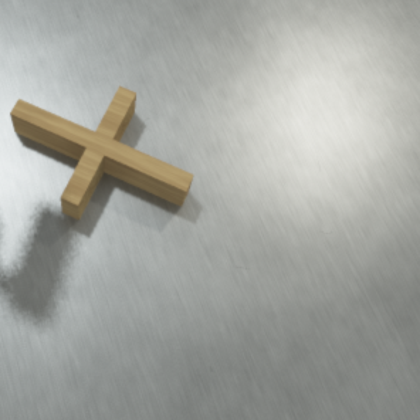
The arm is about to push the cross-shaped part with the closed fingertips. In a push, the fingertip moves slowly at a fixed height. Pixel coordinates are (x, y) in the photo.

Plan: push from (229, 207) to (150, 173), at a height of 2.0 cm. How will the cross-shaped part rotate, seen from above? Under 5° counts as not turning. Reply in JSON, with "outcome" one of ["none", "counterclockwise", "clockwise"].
{"outcome": "none"}

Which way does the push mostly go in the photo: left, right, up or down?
left
